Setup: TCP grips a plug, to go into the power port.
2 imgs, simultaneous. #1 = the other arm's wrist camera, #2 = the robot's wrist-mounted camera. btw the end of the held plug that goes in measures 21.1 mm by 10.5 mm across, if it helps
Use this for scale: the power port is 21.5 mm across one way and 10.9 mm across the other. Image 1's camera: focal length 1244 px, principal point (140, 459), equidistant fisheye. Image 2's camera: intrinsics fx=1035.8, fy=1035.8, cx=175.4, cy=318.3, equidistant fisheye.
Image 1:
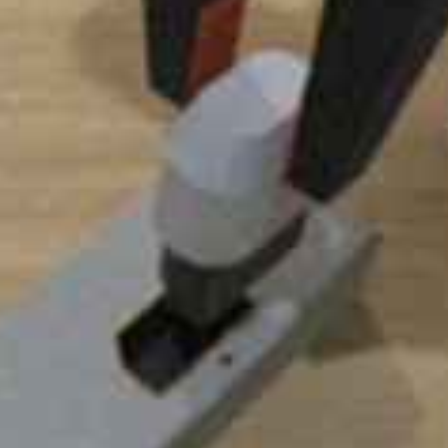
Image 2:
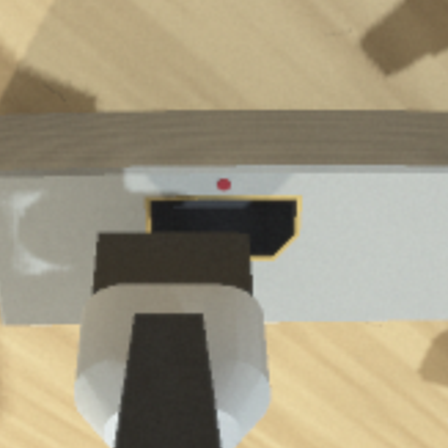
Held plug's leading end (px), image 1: (222, 264)
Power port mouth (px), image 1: (179, 326)
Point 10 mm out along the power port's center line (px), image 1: (187, 282)
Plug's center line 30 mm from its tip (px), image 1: (256, 109)
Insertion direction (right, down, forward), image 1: [-0.08, 0.48, 0.87]
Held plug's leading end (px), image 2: (172, 260)
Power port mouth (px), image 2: (223, 229)
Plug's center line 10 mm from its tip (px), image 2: (172, 306)
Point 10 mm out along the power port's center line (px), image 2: (225, 272)
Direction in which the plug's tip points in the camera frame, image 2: [0.00, -0.68, 0.74]
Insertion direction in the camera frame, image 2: [0.00, -0.68, 0.74]
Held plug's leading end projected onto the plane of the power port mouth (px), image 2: (172, 227)
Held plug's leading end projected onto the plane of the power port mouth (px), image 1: (215, 297)
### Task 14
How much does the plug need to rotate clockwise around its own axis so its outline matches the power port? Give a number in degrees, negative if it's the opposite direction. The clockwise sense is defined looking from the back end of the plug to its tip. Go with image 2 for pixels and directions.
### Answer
-2
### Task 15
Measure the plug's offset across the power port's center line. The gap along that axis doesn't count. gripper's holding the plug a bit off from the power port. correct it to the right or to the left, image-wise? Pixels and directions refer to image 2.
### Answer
to the right
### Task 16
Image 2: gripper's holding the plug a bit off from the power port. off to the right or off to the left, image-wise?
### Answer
to the left
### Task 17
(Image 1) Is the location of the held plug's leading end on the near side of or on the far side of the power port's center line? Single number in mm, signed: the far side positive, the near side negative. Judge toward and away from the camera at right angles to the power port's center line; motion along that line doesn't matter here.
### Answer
6
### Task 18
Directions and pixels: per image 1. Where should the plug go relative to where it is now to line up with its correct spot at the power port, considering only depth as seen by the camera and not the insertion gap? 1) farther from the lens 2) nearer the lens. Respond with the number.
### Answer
2
